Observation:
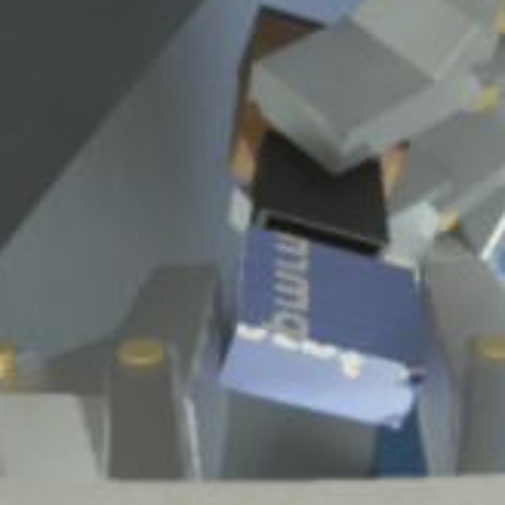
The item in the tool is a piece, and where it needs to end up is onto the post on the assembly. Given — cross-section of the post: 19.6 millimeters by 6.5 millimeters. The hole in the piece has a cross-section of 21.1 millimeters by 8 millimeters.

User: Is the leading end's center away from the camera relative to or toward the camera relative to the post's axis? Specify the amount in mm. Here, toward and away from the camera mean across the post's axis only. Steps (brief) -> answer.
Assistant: Leading end at [319, 275], post at [319, 244]
Gap along the axis ≈ 12.7 mm
Pushed straight on, it lands at [318, 221]
Its miss has a component of 23.3 px toward the camera
Scale that way ≈ 5.74 px/mm
Offset = 23.3 / 5.74 = 4.1 mm
Answer: Toward, 4.1 mm
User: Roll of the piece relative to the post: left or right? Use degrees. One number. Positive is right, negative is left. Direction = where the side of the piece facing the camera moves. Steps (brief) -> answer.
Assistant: Across its leading end, its midline runs from [235, 253] to [401, 296]
Matched to the post, that would run from [235, 253] to [401, 296]
So it's rolled about 0°
Answer: 0
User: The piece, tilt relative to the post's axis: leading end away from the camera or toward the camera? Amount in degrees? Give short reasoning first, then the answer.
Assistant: Leading end at [319, 275]
20 mm back along its center line: [322, 377]
If it were straight, that would be at [321, 377]
The difference has a component of 0.1 px toward the camera
At about 6.22 px/mm, that's 0.1 / 6.22 = 0.0 mm
Its back end leans asin(0.0 / 20) = 0° that way
Answer: 0 degrees
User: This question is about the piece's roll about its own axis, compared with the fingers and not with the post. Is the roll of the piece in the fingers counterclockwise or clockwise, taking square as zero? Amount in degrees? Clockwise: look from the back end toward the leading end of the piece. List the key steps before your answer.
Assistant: Across its leading end, its midline runs from [235, 253] to [401, 296]
Square in the fingers, that would run from [232, 276] to [406, 273]
So it's rolled about 20° clockwise
Answer: Clockwise, 20 degrees
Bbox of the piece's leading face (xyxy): [225, 223, 414, 324]
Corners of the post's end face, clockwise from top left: [261, 208], [391, 244], [375, 278], [247, 244]
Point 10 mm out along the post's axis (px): [320, 287]
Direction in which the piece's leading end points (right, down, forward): [-0.04, -0.50, 0.87]
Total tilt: 0 degrees
